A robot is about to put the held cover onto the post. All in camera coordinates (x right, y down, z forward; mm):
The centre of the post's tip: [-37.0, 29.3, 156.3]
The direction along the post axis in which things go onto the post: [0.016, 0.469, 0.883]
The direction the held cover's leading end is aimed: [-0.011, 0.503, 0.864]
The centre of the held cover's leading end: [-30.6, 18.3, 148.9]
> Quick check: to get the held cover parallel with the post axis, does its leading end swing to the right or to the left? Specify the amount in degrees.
Right, 2°
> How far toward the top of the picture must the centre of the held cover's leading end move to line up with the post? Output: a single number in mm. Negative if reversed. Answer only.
-6
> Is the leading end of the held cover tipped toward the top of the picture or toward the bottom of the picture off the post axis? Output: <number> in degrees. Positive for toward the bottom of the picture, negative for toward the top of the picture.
2
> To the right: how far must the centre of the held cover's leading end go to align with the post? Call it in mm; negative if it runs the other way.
-7
